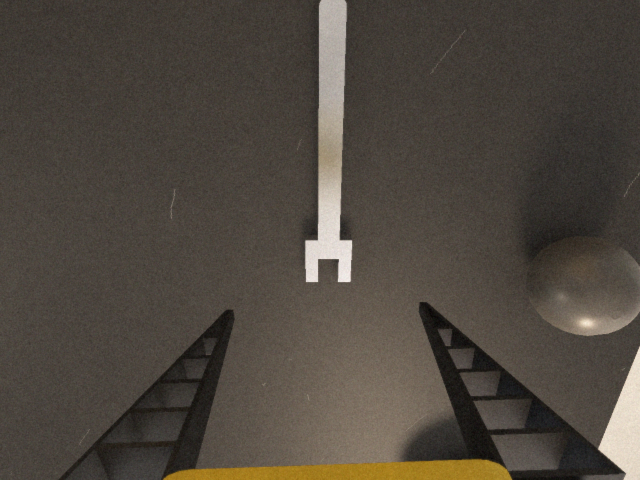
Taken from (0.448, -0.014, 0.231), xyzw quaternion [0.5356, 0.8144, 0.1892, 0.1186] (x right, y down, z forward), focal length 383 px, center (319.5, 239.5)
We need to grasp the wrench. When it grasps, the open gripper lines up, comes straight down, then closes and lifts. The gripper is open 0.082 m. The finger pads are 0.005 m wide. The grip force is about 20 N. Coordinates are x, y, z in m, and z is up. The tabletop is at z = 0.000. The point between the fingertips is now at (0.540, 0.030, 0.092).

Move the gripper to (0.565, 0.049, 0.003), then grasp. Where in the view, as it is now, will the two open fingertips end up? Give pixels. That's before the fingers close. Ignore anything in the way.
(274, 271) and (393, 266)

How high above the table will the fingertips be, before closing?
0.003 m

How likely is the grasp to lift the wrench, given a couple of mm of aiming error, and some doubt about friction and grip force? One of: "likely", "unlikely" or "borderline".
likely
